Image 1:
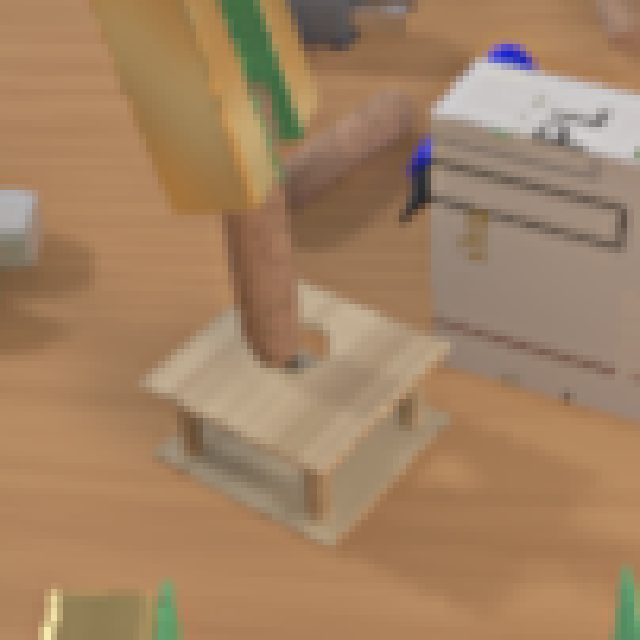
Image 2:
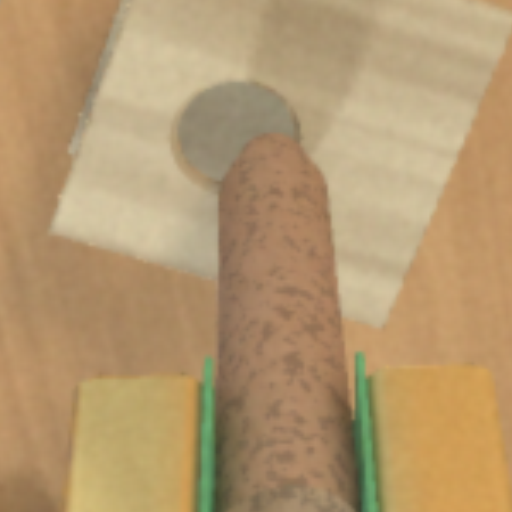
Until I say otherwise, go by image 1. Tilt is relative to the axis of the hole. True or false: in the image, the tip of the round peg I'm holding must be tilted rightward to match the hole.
False
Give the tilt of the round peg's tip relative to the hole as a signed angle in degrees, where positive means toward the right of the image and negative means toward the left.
+2.6°
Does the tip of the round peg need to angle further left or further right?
Further left
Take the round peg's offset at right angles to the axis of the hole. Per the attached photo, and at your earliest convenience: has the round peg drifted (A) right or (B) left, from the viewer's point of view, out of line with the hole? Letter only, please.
B
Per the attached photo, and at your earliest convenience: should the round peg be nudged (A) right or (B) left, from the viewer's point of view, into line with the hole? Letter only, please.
A
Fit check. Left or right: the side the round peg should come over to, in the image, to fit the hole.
Right
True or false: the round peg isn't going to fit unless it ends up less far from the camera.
False
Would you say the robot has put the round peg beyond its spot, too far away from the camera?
No
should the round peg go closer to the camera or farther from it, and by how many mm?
farther from the camera, 2.7 mm
